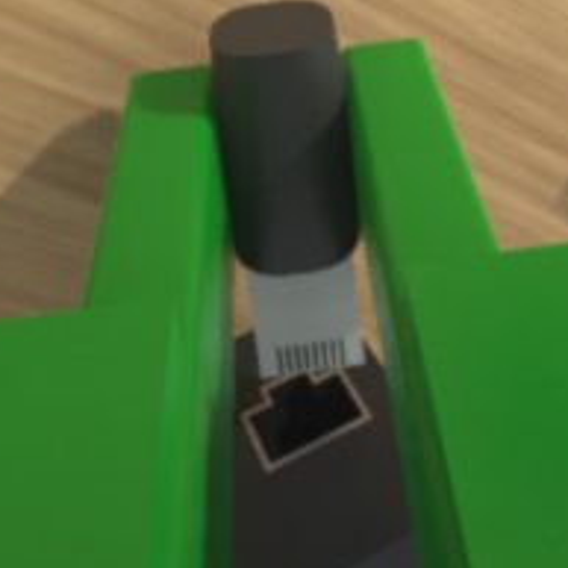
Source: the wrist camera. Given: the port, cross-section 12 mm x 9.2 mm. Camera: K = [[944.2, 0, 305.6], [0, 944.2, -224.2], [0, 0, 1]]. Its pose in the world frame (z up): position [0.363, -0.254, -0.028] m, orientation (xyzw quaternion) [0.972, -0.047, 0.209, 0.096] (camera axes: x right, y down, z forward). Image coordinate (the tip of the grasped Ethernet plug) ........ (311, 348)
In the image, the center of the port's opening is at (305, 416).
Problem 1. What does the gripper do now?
Roll the grasped Ethernet plug 21° anticlockwise, as seen from its back end. Move the grasped Ethernet plug 2 mm to the left and 1 mm toward the viewer. Then push it straight in.

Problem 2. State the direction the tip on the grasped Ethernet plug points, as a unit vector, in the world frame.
[0.06, -1.00, 0.00]

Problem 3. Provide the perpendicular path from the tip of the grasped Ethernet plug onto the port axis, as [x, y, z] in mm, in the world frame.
[-1.8, -0.1, 0.0]

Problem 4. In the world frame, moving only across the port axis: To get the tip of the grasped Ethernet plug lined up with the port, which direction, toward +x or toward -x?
-x

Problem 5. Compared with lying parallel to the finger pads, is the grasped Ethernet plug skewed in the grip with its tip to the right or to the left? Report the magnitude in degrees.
0°

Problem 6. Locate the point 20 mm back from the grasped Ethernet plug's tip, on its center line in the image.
(292, 197)

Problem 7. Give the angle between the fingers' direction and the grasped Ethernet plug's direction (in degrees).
90

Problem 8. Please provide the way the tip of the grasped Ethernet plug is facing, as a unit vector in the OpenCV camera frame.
[0.10, 0.97, 0.23]

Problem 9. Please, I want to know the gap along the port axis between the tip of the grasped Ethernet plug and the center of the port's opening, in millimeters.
9

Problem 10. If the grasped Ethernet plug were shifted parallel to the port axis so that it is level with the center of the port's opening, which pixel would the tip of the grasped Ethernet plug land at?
(319, 409)

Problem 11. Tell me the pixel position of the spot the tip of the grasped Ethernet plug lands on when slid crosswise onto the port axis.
(297, 355)
